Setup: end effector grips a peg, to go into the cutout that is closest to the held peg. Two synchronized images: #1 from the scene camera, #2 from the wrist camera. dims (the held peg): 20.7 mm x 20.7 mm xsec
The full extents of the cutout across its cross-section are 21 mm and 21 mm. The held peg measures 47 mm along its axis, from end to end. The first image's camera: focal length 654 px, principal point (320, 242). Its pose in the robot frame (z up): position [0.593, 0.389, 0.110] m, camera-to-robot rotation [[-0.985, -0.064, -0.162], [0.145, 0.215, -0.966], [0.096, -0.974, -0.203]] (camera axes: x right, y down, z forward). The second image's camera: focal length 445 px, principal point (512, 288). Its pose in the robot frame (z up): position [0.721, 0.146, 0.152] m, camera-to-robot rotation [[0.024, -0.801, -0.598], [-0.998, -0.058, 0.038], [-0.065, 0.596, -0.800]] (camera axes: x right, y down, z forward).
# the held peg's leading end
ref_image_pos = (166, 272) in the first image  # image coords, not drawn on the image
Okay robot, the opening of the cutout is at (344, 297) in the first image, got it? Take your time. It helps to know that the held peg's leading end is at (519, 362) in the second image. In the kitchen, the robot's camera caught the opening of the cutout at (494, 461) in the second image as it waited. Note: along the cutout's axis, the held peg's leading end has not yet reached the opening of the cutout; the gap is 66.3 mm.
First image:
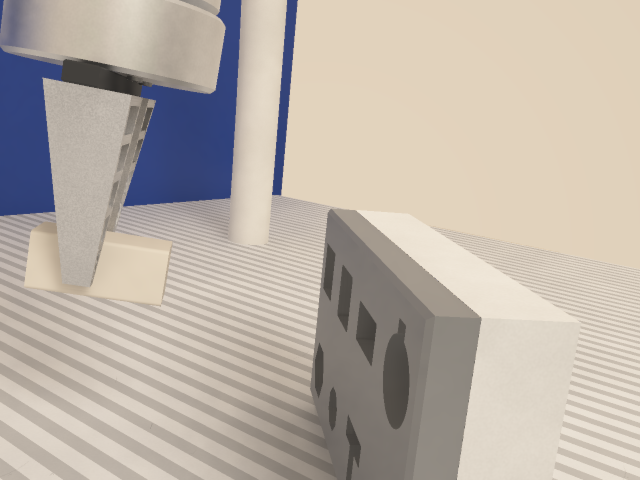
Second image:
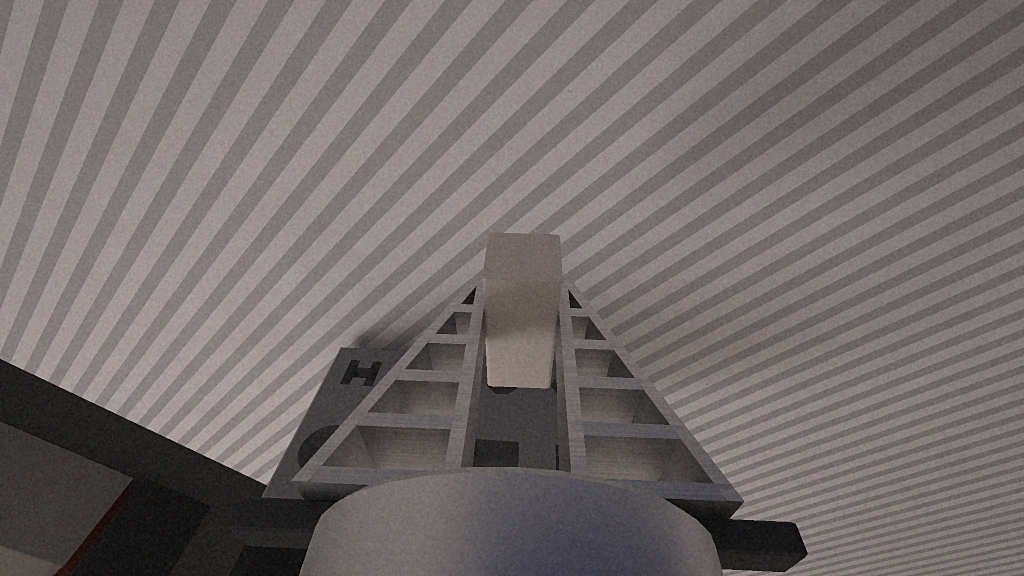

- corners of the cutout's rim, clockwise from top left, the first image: (342, 263), (352, 278), (346, 333), (337, 314)
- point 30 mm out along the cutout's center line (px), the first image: (265, 293)
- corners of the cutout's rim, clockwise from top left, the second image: (473, 438), (519, 441), (516, 485), (467, 481)
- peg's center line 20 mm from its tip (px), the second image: (521, 322)
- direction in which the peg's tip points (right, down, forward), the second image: [-0.01, 0.74, 0.68]
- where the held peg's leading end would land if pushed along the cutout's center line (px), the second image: (514, 469)
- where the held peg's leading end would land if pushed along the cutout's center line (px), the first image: (341, 282)
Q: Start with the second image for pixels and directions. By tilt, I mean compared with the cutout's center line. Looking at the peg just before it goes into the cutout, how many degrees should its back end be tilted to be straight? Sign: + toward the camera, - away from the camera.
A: -6°
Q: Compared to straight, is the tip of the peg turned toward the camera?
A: No
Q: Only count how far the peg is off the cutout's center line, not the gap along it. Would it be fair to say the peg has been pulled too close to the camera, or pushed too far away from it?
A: pulled
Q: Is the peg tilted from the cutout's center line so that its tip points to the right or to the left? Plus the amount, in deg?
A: 1° right
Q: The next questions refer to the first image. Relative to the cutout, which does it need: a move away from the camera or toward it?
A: toward
